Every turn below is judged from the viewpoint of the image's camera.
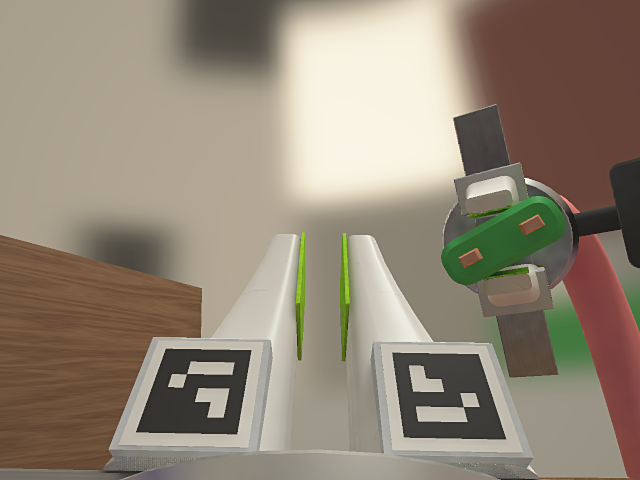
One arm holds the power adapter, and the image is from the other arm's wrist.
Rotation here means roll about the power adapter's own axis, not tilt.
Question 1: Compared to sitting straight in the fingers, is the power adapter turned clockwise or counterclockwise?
Counterclockwise
